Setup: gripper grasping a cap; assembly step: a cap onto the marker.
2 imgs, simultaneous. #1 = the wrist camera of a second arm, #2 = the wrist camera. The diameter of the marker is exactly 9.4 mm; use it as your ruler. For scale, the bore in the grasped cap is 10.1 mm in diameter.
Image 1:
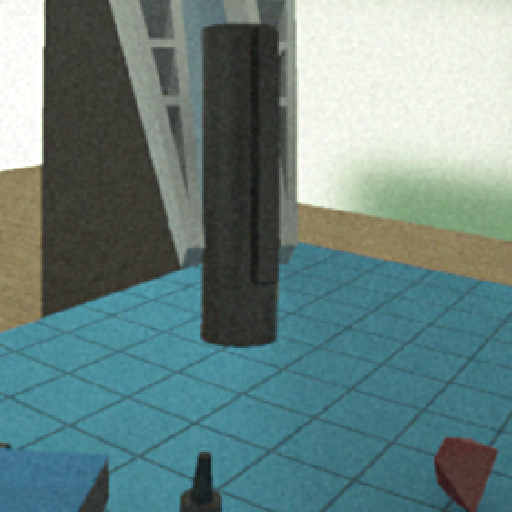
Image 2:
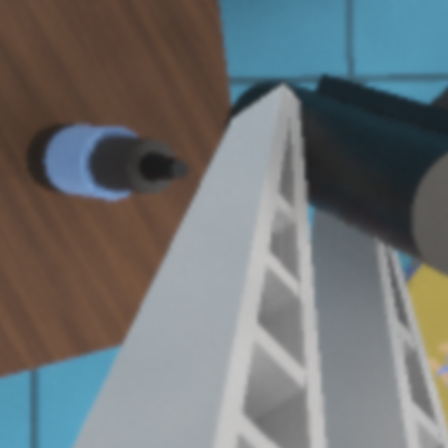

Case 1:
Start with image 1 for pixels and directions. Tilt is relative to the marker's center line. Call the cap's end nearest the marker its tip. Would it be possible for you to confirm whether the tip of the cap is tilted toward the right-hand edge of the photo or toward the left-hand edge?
It is tilted toward the right-hand edge.

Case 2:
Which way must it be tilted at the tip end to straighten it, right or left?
left

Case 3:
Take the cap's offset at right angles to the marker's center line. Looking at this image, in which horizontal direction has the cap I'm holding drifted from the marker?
To the right.

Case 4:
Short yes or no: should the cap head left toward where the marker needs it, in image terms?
Yes

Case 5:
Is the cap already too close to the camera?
Yes

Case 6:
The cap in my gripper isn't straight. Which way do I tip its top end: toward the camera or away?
Toward the camera.

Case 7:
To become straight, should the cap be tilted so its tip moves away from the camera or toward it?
It should be tilted so its tip moves away from the camera.
